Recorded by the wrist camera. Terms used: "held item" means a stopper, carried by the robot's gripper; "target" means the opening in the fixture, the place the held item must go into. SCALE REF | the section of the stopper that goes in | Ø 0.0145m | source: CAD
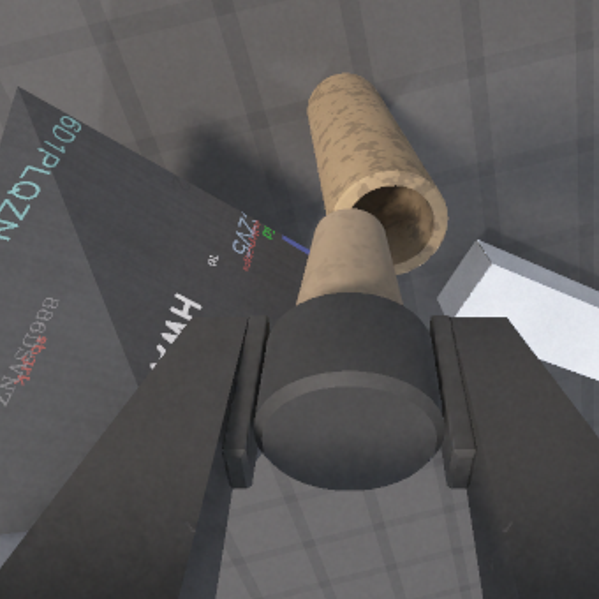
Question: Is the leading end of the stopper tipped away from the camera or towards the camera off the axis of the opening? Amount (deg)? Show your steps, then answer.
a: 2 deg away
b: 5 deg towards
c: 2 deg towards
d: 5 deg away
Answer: Leading end at [349, 238]
30 mm back along its center line: [349, 396]
If it were straight, that would be at [382, 371]
The difference has a component of 17.4 px away from the camera
At about 6.67 px/mm, that's 17.4 / 6.67 = 2.6 mm
Its back end leans asin(2.6 / 30) = 5° that way, so its leading end points towards the camera
Answer: b

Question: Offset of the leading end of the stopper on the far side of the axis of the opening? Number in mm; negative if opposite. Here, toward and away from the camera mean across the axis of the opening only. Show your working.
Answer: Leading end at [349, 238], opening at [389, 227]
Gap along the axis ≈ 5.5 mm
Pushed straight in, it lands at [345, 221]
Its miss has a component of 18.2 px towards the camera
Scale that way ≈ 5.23 px/mm
Offset = 18.2 / 5.23 = 3.5 mm
Answer: -3.5

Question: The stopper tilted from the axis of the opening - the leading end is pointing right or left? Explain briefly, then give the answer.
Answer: Leading end at [349, 238]
30 mm back along its center line: [349, 396]
If it were straight, that would be at [382, 371]
The difference has a component of 40.8 px left
At about 8.91 px/mm, that's 40.8 / 8.91 = 4.6 mm
Its back end leans asin(4.6 / 30) = 9° that way, so its leading end points right
Answer: Right
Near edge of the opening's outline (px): [378, 187]
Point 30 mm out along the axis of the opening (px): [435, 343]
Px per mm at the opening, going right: 6.0
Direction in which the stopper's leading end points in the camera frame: [0.00, -0.57, 0.82]
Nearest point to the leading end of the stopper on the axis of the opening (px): [396, 243]
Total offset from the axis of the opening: 7.6 mm
